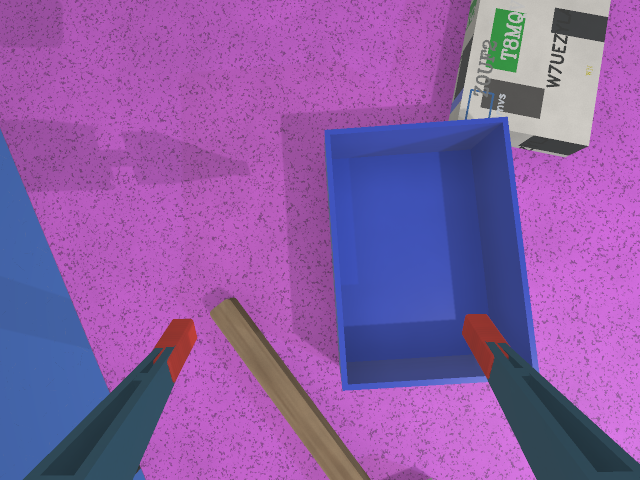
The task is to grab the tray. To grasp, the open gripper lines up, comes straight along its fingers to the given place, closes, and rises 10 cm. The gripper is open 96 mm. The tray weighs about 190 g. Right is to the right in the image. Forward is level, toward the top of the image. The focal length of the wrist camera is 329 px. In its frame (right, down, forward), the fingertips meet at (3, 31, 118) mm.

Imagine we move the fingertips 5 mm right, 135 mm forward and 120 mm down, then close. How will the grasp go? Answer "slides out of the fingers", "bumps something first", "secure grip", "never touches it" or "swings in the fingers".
bumps something first

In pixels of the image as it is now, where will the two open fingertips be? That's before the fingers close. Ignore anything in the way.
(270, 120) and (397, 116)

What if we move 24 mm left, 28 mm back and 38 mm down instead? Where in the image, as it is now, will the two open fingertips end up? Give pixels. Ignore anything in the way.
(175, 373) and (379, 371)

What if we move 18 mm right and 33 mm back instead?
(242, 425) and (518, 423)
